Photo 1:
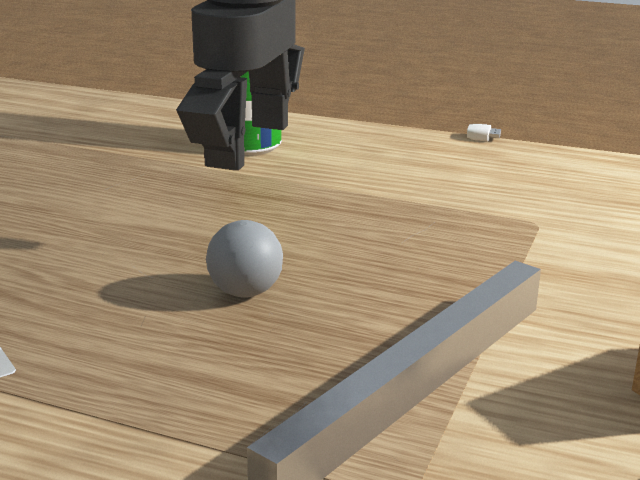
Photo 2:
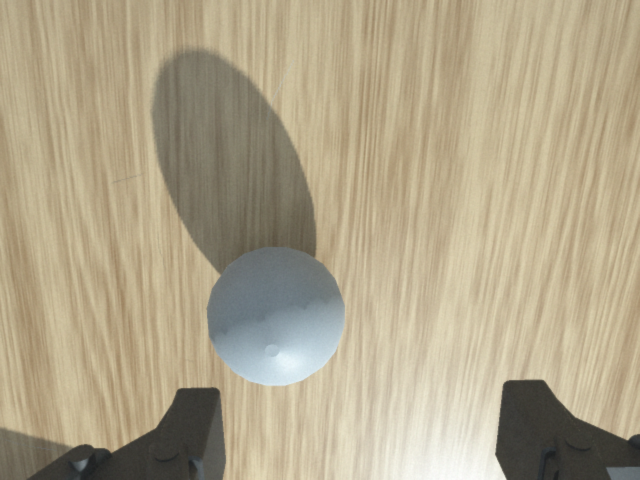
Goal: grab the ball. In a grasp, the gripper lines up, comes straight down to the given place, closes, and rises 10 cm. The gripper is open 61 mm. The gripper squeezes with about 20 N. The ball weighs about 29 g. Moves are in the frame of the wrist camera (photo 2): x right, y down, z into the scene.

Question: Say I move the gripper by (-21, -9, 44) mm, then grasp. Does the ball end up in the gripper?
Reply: No.
